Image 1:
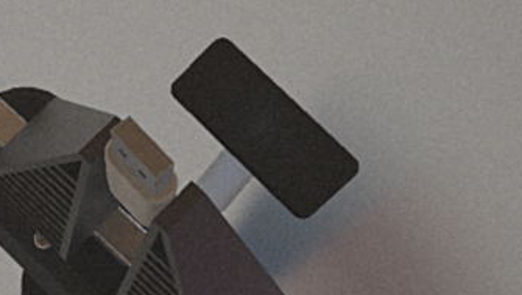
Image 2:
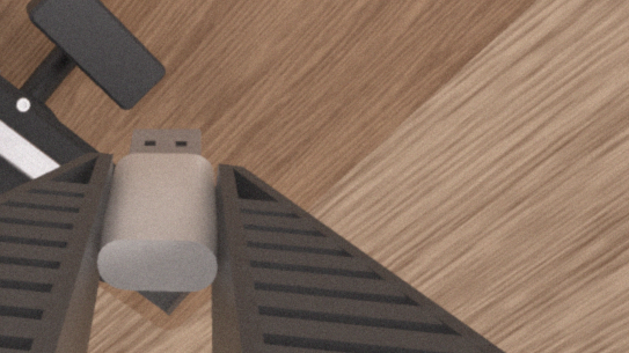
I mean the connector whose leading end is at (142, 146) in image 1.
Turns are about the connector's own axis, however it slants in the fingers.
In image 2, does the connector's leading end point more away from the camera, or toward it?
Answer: away

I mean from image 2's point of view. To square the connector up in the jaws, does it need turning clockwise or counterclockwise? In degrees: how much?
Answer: 5 degrees clockwise

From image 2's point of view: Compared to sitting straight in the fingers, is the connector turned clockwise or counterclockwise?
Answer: counterclockwise
